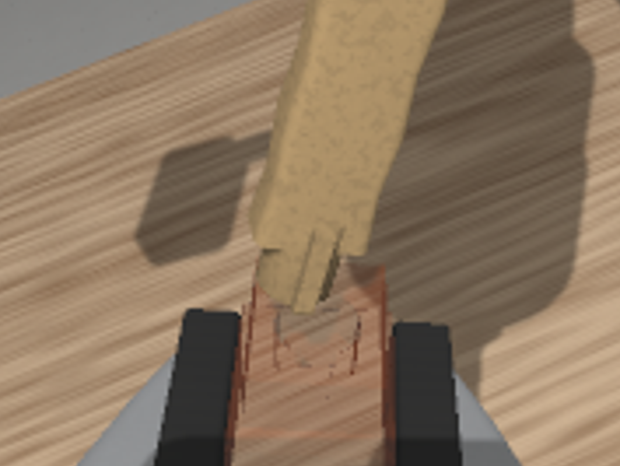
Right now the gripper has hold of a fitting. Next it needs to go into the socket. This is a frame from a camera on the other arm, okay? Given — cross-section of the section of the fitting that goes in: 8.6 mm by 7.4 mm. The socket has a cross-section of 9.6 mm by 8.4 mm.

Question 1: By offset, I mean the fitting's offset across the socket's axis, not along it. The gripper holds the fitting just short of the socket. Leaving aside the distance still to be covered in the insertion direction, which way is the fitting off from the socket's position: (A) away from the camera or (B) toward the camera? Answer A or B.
B

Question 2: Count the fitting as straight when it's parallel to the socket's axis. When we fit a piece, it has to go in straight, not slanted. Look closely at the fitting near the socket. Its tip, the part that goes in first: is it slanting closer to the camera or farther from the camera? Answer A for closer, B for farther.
A

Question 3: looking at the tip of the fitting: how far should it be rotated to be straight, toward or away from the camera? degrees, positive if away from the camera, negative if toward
+9°

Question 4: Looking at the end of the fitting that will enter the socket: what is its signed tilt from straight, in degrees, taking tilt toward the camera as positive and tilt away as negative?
9°

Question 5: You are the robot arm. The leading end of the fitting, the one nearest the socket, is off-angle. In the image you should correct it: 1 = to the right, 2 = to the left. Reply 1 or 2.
1

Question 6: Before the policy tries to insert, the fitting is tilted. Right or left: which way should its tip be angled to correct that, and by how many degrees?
Right, 11 degrees

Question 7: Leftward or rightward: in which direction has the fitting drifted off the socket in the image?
Leftward

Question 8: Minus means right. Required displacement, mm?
-2.7 mm

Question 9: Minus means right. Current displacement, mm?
2.7 mm

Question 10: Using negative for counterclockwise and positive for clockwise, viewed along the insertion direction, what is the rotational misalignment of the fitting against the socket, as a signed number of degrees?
-13°

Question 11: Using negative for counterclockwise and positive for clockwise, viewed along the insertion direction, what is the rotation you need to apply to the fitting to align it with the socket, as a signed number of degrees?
+13°

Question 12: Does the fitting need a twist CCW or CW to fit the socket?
It needs a 13° twist CW.
